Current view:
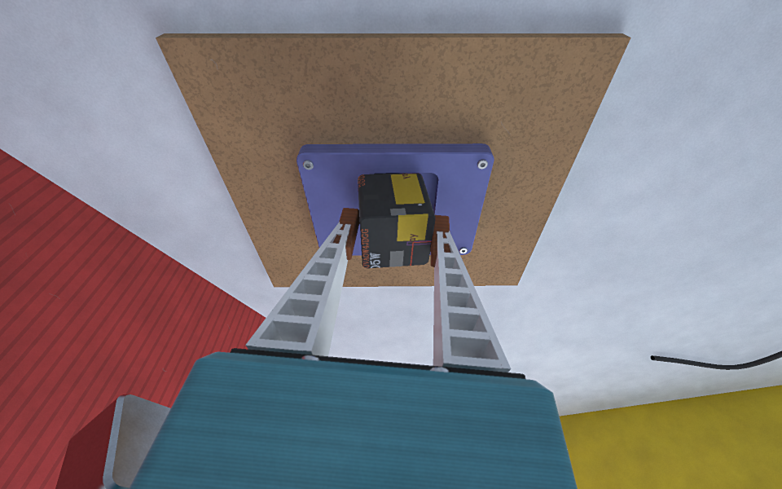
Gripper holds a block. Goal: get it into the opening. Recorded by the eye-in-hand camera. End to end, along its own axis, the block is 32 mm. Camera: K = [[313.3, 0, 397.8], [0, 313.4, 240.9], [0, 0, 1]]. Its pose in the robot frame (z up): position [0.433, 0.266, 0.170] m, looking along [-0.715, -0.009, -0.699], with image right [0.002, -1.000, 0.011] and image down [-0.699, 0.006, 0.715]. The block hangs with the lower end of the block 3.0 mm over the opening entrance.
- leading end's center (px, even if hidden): (389, 199)
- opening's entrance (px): (403, 201)
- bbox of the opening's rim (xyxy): [368, 172, 439, 225]
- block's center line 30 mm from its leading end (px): (396, 240)
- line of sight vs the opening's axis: 38 degrees
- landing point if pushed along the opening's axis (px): (389, 196)
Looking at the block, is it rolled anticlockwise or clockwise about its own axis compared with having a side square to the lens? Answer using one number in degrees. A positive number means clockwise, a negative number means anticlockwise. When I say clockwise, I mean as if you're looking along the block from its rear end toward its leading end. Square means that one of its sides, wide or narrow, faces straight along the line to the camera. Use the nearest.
9
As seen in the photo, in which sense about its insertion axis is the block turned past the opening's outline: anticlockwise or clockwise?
clockwise
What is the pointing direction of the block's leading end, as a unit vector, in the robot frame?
[-0.02, 0.11, -0.99]
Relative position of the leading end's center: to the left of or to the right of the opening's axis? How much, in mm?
left, 7.0 mm
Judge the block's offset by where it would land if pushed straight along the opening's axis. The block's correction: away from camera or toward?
Away from the camera.
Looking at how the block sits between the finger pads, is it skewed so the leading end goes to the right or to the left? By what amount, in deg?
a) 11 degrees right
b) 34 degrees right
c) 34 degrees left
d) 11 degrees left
d
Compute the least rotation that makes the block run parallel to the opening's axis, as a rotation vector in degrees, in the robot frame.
[-6, -1, 0]
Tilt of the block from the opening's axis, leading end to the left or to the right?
left
